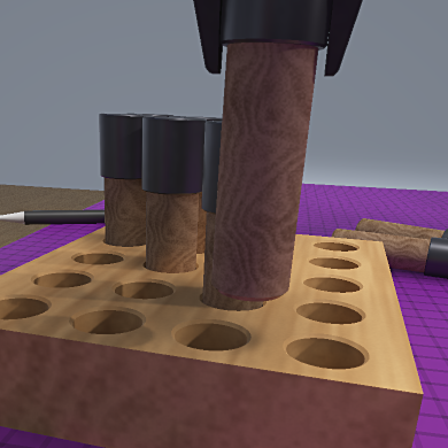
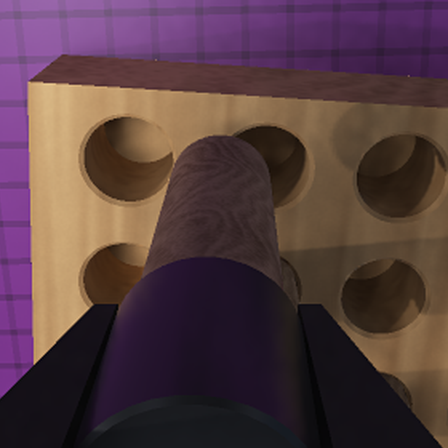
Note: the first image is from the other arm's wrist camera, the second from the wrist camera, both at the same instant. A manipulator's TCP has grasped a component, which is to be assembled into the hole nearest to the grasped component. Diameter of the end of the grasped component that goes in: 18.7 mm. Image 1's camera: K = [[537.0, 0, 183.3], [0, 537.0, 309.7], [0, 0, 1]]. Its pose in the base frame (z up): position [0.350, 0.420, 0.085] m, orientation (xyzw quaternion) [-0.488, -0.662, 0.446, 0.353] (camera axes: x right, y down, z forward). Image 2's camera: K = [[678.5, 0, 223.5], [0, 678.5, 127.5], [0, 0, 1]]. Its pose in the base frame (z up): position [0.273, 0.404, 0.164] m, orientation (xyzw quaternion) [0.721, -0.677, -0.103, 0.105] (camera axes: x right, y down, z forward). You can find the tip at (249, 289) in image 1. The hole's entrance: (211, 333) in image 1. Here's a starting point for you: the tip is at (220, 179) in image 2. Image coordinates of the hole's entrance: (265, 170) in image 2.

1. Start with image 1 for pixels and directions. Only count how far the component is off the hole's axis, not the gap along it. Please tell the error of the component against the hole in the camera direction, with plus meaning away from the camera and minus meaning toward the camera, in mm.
-4.2 mm
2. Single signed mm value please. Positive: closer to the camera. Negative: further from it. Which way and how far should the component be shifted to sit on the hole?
-4.2
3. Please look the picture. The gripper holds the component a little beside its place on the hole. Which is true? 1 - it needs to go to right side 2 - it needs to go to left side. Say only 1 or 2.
2
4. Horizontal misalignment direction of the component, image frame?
right
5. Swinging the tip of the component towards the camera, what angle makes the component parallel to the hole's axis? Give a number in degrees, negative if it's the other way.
1
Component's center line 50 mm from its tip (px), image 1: (270, 63)
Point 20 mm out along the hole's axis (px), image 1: (215, 259)
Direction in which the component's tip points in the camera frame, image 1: [-0.04, 0.93, 0.37]
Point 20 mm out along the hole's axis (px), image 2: (271, 208)
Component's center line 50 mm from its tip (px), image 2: (209, 326)
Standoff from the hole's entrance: 14.1 mm
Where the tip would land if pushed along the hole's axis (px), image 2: (221, 155)
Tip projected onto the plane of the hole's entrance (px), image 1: (245, 342)
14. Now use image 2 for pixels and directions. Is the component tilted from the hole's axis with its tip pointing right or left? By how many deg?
Right, 1°
